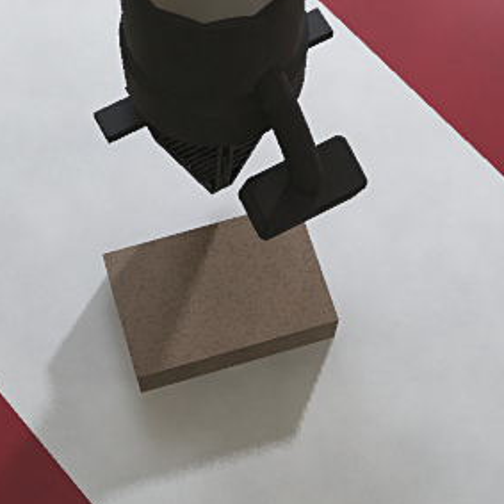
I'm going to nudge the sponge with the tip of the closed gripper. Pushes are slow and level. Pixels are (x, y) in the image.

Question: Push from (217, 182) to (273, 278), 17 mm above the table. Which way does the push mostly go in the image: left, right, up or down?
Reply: down

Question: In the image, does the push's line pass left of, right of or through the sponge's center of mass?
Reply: Right of it

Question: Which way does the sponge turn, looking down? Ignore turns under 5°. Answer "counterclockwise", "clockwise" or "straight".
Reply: clockwise
